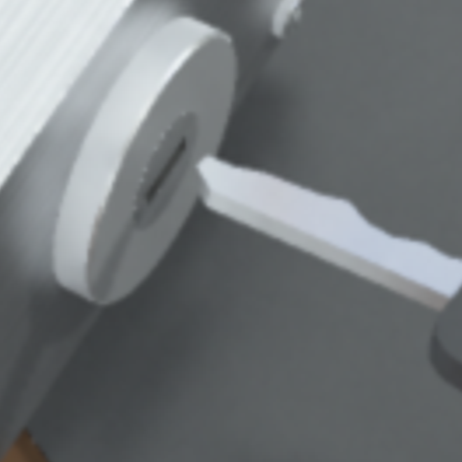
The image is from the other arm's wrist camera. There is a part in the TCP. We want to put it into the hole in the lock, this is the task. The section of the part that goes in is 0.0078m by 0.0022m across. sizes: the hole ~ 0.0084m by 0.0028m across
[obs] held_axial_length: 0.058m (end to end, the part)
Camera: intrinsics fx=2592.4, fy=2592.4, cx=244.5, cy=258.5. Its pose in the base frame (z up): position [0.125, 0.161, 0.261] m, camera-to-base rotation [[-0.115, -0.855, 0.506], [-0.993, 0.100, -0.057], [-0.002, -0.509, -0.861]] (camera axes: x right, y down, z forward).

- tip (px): [200, 169]
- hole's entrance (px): [165, 170]
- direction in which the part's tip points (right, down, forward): [-0.88, -0.40, 0.27]
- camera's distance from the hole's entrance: 27.4 cm
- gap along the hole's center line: 4.4 mm
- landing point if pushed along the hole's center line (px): [164, 152]
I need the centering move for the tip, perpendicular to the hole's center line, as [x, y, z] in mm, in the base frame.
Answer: [0.1, 0.0, -3.7]
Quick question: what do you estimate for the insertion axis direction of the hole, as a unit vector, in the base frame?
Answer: [0.58, 0.81, 0.00]
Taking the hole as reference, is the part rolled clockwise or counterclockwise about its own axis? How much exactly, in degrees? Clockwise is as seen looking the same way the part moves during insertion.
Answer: clockwise, 24°
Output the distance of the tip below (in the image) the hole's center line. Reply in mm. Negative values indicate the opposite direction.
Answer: -1.7
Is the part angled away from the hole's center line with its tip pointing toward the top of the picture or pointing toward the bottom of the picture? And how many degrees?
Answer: down, 1°
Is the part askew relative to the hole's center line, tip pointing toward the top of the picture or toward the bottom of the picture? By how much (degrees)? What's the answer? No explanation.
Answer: down, 1°
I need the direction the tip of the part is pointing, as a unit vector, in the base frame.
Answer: [0.58, 0.82, -0.03]
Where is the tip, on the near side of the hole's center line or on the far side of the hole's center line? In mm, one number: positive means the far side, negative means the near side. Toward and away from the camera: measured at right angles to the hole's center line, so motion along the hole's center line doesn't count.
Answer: -3.3
